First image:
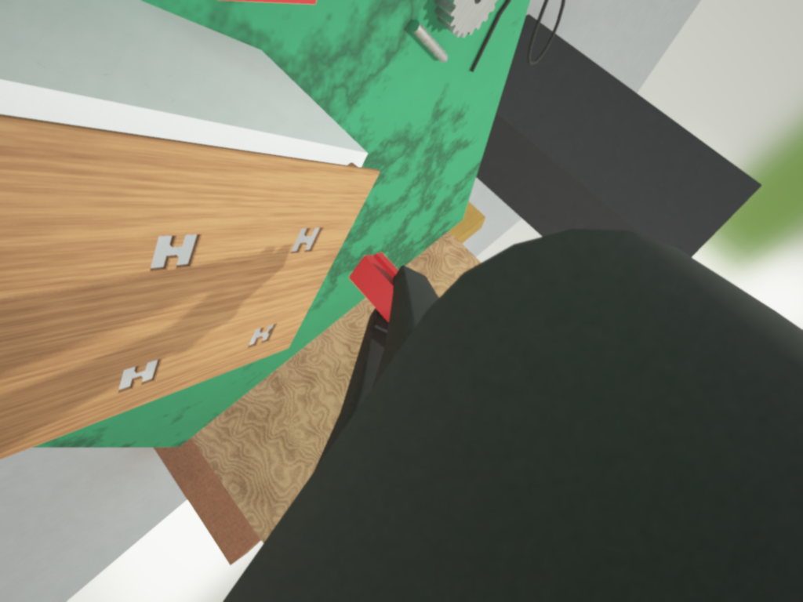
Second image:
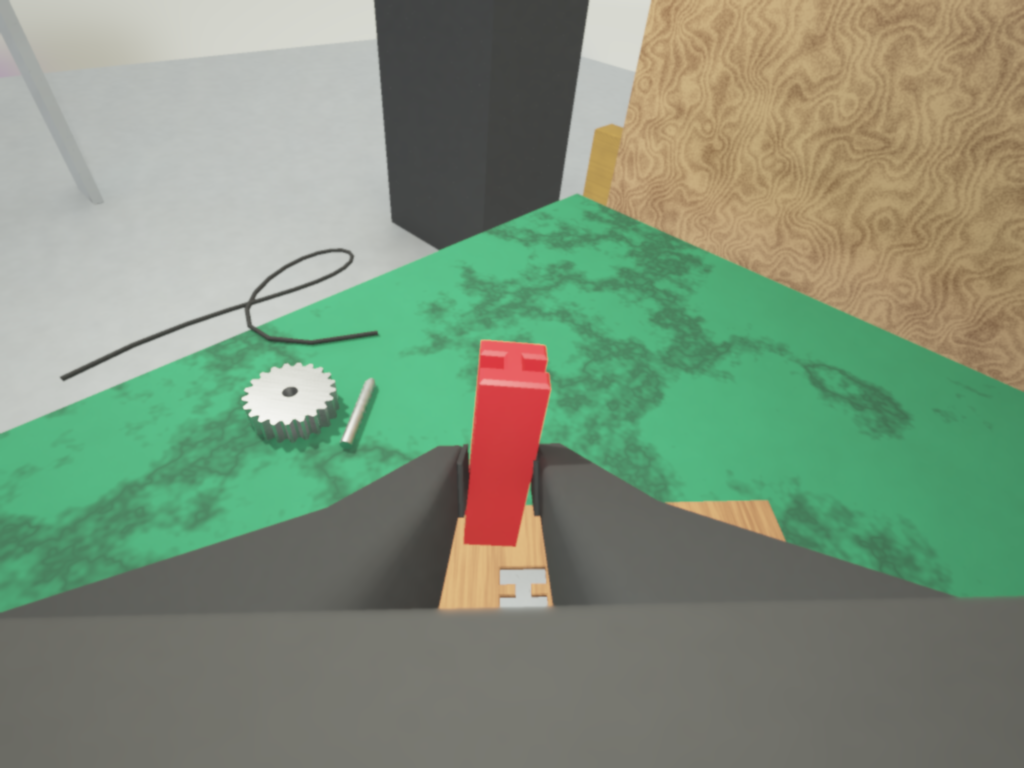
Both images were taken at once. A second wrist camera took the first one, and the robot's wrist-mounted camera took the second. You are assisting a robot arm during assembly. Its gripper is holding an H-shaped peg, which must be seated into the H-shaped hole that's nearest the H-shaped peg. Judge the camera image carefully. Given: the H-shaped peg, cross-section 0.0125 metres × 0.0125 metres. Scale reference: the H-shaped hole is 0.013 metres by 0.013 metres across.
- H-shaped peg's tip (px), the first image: (364, 263)
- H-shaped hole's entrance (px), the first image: (307, 240)
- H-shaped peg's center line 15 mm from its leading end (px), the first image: (388, 290)
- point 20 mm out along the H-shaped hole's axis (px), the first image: (338, 269)
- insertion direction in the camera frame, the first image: [-0.71, -0.64, 0.28]
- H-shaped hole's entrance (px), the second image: (523, 589)
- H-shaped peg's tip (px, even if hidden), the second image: (489, 524)
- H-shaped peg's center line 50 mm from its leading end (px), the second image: (513, 369)
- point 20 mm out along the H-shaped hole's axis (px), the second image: (523, 553)
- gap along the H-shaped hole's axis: 27 mm
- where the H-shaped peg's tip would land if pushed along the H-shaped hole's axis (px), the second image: (493, 576)
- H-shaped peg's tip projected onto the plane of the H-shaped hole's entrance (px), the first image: (320, 224)
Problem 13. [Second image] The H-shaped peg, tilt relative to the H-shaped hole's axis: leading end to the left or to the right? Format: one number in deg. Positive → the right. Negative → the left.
-7
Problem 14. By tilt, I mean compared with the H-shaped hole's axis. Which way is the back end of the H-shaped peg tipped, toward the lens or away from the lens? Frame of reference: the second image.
Away from the lens
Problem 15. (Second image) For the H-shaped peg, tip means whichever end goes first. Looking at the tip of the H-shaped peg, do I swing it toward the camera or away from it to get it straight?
Away
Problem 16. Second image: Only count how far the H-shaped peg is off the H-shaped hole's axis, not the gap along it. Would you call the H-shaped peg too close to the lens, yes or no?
No
